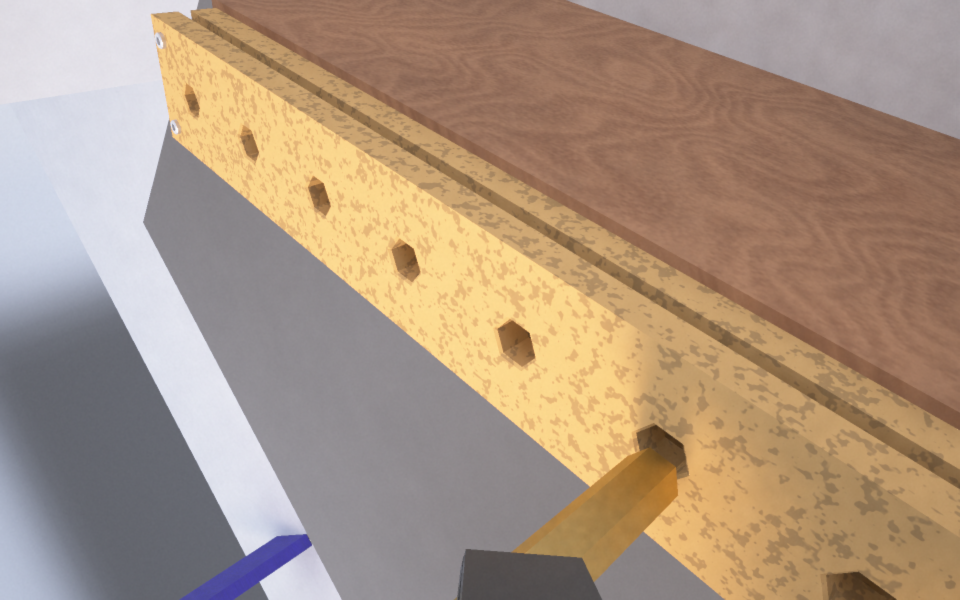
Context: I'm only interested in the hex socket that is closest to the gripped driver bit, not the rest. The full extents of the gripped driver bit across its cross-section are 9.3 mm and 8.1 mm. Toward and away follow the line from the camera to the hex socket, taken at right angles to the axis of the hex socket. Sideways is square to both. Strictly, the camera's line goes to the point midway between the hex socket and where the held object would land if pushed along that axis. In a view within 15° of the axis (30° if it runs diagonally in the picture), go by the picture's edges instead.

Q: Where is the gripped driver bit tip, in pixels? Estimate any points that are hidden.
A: [653, 473]
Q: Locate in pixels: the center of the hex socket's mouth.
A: [659, 453]
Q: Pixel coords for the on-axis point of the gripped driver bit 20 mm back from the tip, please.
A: [582, 539]
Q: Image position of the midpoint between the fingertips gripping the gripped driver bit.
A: [509, 596]
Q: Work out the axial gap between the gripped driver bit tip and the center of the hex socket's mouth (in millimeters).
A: 2 mm
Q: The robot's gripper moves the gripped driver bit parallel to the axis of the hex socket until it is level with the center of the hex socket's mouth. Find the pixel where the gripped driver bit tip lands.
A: [661, 466]
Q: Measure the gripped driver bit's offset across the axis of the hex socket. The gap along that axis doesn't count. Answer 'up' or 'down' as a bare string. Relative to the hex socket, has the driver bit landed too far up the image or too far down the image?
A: down
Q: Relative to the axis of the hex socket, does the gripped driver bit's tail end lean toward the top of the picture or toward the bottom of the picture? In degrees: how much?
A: up, 1.0 degrees
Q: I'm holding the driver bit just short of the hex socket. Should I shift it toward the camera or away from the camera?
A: I should shift it toward the camera.
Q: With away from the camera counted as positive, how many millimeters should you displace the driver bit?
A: -2 mm
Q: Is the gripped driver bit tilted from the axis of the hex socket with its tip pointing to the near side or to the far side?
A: far side
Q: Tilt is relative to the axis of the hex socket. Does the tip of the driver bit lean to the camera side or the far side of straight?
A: It leans to the far side, by 9.5°.
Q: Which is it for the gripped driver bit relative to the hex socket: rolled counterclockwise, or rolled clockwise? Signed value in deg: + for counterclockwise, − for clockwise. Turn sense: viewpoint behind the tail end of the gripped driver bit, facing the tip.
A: -1.0
